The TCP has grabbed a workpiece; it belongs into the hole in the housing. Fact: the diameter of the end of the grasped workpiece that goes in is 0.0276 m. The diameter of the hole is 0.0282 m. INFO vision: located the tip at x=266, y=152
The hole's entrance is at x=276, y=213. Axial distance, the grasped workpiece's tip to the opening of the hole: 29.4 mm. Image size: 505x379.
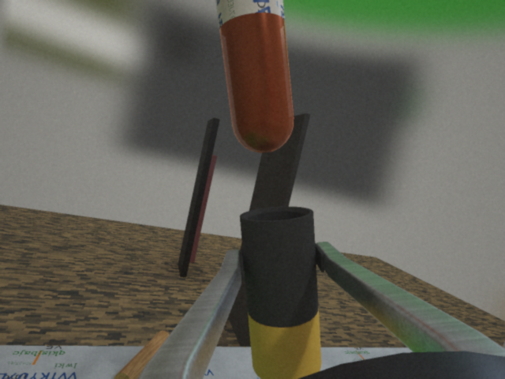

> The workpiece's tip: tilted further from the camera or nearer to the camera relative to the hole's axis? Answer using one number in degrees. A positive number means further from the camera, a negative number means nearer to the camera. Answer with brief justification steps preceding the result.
If it were straight, the workpiece would be seen about 91° from end-on
It's seen about 88° from end-on
Its rear end leans 91 - 88 = 3° nearer to the camera, so its tip points further from the camera
Answer: 3

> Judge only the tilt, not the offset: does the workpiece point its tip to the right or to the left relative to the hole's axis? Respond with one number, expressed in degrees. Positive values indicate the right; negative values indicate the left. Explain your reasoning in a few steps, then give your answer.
Tip at x=266, y=152
50 mm back along its center line: x=252, y=34
If it were straight, that would be at x=257, y=35
The difference has a component of 4.7 px to the left
At about 2.34 px/mm, that's 4.7 / 2.34 = 2.0 mm
Its rear end leans asin(2.0 / 50) = 2° that way, so its tip points to the right
Answer: 2

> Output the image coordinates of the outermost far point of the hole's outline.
x=275, y=207

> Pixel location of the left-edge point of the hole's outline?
x=247, y=215

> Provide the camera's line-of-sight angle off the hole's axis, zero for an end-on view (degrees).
79 degrees

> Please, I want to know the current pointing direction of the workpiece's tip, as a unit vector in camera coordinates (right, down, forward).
[0.12, 0.98, 0.17]

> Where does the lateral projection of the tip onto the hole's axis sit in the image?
x=271, y=151

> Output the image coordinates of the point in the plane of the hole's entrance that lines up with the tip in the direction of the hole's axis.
x=270, y=215

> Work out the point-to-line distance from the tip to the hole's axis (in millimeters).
5.8 mm
